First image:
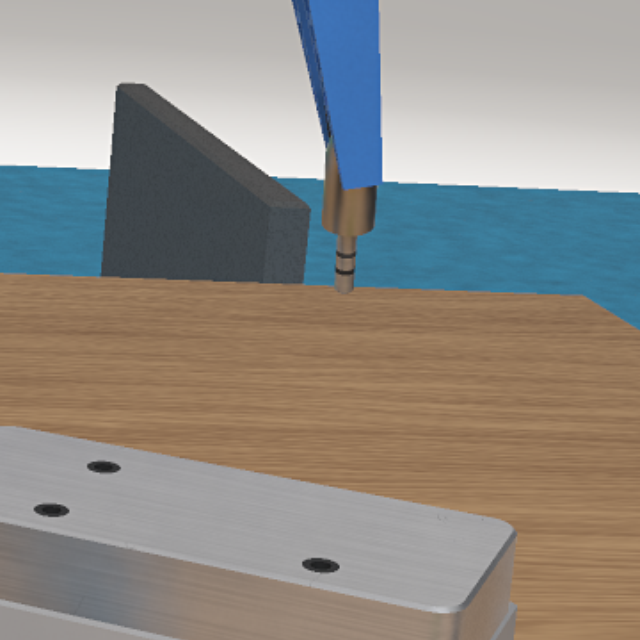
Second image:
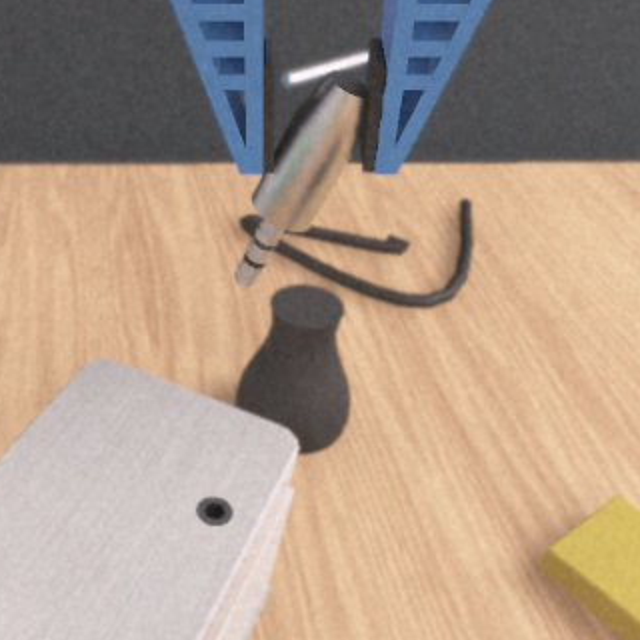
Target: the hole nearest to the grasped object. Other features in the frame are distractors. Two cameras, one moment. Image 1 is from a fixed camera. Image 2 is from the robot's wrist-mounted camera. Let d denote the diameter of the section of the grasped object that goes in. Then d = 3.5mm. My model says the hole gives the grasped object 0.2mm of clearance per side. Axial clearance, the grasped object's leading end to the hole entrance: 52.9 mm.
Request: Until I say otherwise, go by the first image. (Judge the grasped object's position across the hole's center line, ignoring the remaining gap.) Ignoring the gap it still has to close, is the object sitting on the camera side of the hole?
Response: No

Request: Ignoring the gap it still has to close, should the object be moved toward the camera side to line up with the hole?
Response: Yes

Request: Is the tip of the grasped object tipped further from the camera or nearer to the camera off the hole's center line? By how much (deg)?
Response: 15° further

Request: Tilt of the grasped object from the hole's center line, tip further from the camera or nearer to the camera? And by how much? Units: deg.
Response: 15° further
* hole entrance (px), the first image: (320, 565)
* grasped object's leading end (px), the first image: (343, 290)
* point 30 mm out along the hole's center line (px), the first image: (333, 414)
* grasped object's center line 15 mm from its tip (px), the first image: (348, 218)
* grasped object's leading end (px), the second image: (242, 281)
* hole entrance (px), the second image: (214, 511)
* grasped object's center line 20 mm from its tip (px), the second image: (299, 177)
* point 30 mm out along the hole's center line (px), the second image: (238, 394)
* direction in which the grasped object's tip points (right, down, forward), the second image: [-0.40, 0.69, 0.60]
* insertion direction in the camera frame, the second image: [-0.16, 0.78, 0.60]
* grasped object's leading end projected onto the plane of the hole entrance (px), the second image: (200, 509)
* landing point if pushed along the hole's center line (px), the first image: (320, 560)

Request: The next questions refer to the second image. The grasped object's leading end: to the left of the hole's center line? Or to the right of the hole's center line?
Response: left

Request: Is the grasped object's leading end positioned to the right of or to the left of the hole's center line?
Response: left
